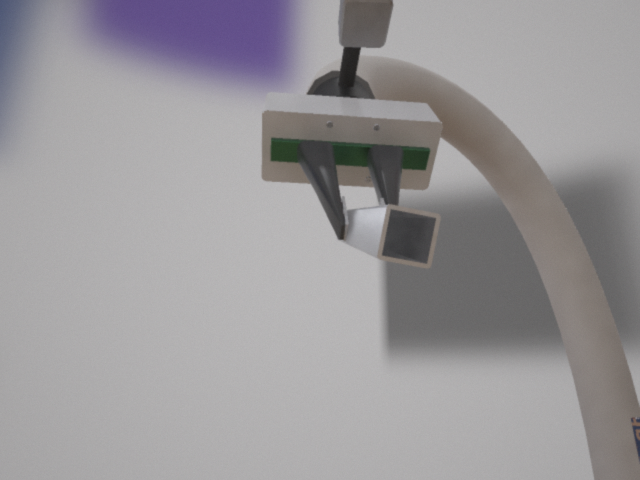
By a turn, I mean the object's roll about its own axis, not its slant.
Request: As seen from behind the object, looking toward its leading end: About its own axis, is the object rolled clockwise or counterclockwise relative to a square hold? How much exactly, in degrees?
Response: counterclockwise, 8°
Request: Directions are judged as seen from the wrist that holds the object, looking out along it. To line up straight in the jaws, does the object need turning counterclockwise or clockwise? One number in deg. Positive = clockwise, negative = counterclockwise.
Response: 8
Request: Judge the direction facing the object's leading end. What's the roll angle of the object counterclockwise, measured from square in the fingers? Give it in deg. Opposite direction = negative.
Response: -8
